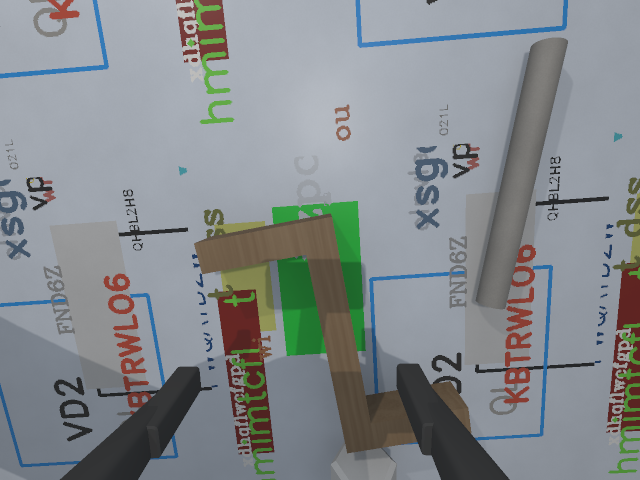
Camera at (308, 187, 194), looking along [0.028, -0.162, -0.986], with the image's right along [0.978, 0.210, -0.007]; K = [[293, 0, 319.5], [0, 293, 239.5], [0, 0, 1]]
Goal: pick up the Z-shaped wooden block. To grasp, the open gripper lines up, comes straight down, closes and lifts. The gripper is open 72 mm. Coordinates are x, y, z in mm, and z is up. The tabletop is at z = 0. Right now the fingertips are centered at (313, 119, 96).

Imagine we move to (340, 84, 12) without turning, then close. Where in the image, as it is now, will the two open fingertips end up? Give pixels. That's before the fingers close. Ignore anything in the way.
(282, 354) and (390, 352)

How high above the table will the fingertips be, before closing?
12 mm

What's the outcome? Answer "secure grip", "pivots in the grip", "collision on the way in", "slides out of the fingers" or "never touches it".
secure grip

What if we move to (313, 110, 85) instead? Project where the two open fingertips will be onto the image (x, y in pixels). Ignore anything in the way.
(208, 380) and (384, 377)

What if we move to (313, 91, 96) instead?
(190, 443) and (377, 441)

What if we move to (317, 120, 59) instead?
(238, 331) and (384, 328)
